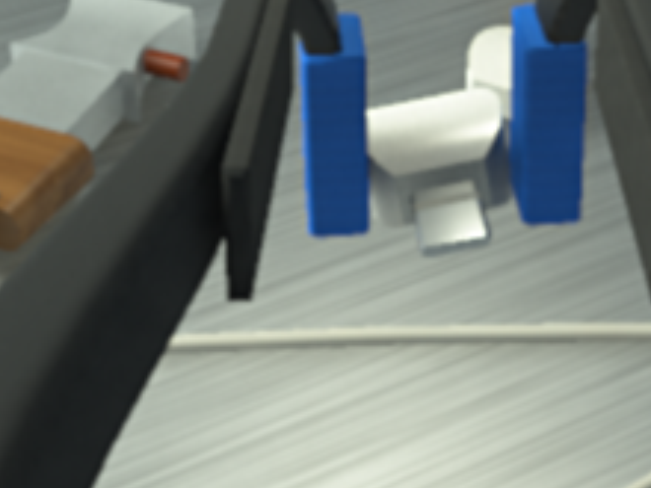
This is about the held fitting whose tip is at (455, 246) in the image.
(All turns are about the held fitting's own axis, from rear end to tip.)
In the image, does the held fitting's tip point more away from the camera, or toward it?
toward
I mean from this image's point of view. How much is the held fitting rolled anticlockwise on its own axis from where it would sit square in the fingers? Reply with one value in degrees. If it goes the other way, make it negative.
10
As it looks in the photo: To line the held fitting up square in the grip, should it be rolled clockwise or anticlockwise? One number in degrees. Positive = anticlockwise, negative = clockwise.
-10
